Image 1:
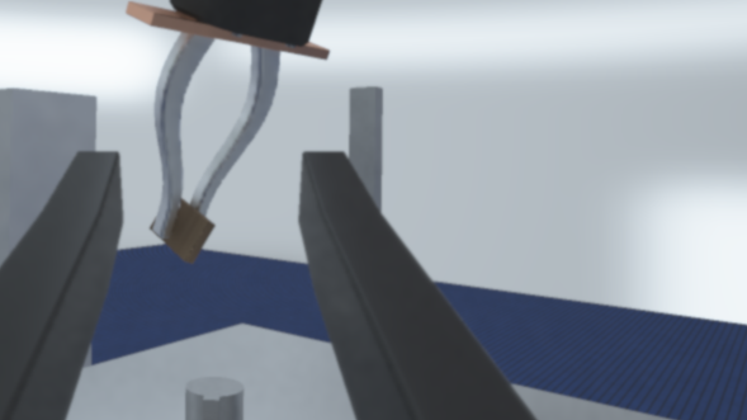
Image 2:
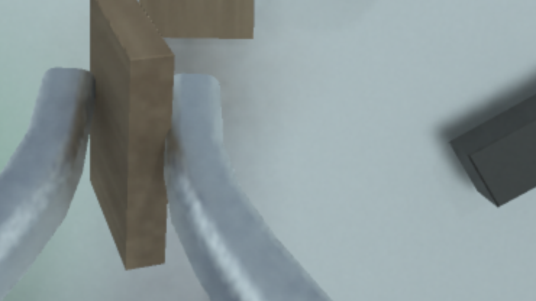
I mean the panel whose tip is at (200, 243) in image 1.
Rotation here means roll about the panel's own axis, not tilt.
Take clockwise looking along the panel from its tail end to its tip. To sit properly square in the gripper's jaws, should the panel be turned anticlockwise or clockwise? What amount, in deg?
clockwise, 19°
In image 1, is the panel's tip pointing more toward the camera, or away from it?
toward
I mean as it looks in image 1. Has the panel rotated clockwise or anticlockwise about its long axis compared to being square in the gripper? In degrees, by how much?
clockwise, 19°
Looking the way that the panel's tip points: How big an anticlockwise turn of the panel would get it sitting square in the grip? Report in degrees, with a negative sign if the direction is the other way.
-19
